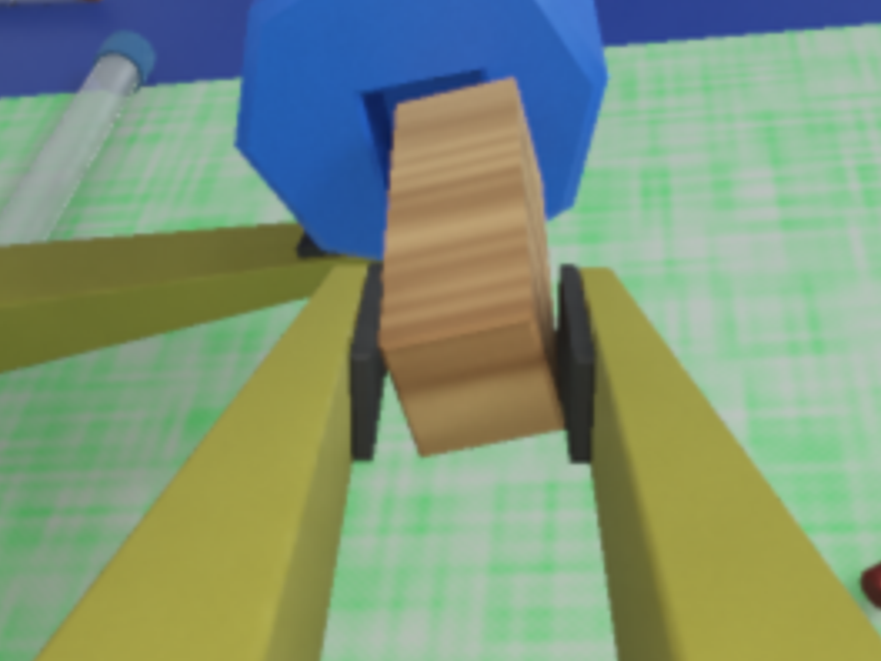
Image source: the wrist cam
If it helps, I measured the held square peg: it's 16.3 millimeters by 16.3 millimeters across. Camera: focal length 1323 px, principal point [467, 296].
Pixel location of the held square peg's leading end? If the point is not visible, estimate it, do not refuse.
[470, 140]
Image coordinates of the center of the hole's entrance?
[433, 141]
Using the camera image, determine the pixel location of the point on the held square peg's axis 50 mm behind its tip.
[473, 368]
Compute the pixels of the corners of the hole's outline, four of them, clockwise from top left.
[360, 97], [480, 75], [503, 183], [388, 204]
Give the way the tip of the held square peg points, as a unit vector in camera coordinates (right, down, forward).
[-0.01, -0.58, 0.81]
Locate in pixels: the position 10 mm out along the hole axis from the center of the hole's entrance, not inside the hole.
[431, 174]
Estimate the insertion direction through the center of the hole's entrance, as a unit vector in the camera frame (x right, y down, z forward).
[0.01, -0.53, 0.85]
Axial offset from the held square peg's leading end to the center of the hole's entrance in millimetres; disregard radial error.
1.5 mm
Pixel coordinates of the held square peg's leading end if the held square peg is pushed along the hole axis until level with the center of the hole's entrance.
[470, 136]
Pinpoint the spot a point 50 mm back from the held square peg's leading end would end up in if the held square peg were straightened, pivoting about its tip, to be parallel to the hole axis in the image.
[466, 346]
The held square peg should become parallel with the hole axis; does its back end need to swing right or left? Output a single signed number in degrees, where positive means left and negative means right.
1
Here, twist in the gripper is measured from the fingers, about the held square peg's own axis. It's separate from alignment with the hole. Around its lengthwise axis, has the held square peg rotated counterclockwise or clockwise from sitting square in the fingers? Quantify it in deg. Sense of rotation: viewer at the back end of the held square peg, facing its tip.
Counterclockwise, 15°
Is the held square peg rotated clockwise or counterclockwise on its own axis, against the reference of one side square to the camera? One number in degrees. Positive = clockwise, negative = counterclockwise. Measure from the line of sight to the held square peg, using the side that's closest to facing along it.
-14
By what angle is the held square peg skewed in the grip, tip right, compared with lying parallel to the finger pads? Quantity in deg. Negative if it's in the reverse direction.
-1
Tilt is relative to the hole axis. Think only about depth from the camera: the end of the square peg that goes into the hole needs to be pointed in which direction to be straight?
Away from the camera
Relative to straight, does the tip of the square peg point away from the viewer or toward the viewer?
toward
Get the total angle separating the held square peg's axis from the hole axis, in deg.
3°
